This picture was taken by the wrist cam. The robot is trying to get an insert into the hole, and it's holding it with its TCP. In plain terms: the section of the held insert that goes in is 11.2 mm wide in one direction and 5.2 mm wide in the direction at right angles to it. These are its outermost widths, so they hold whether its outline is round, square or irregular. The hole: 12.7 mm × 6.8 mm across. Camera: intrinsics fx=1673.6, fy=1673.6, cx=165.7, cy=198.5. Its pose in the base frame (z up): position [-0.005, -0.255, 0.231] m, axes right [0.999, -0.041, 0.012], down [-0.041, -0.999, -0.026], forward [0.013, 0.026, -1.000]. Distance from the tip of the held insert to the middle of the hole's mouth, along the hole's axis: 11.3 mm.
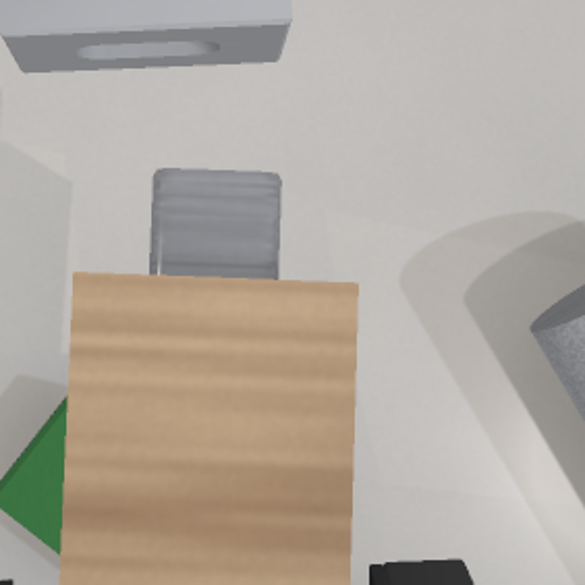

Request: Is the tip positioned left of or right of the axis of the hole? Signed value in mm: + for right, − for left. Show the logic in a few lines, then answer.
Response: Tip at (217, 173), hole at (148, 50)
Gap along the axis ≈ 11.3 mm
Pushed straight in, it lands at (211, 44)
Its miss has a component of 63.5 px right
Scale that way ≈ 11.34 px/mm
Offset = 63.5 / 11.34 = 5.6 mm
Answer: 5.6
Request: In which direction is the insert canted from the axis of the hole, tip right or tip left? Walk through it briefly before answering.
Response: Tip at (217, 173)
30 mm back along its center line: (204, 522)
If it were straight, that would be at (233, 521)
The difference has a component of 28.6 px left
At about 11.71 px/mm, that's 28.6 / 11.71 = 2.4 mm
Its back end leans asin(2.4 / 30) = 5° that way, so its tip points right
Answer: right
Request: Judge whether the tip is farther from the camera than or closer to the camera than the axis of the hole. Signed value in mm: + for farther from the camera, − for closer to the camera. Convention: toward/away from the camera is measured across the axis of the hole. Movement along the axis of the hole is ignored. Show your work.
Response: Tip at (217, 173), hole at (148, 50)
Gap along the axis ≈ 11.3 mm
Pushed straight in, it lands at (211, 44)
Its miss has a component of 2.4 px closer to the camera
Scale that way ≈ 2.13 px/mm
Offset = 2.4 / 2.13 = 1.1 mm
Answer: -1.1
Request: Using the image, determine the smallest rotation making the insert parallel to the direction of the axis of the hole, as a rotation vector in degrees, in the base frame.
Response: [0, 0, 5]
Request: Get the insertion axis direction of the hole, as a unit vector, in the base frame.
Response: [0.00, 1.00, -0.07]
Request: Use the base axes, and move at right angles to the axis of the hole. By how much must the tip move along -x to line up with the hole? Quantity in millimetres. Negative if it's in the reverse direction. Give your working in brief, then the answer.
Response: Move right ≈ -5.6 mm, along [1.00, 0.00, 0.03]
Move farther from the camera ≈ 1.1 mm, along [0.03, -0.07, -1.00]
x: -5.6 × 1.0 + 1.1 × 0.03 = -5.6 mm
Answer: 5.6
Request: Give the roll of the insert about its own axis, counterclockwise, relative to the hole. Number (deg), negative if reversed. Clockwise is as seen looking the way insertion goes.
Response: 0
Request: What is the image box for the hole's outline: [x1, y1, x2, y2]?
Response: [76, 40, 220, 59]
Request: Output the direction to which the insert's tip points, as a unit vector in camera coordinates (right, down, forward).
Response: [0.04, -0.99, 0.10]
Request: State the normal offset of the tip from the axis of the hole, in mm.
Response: 5.7
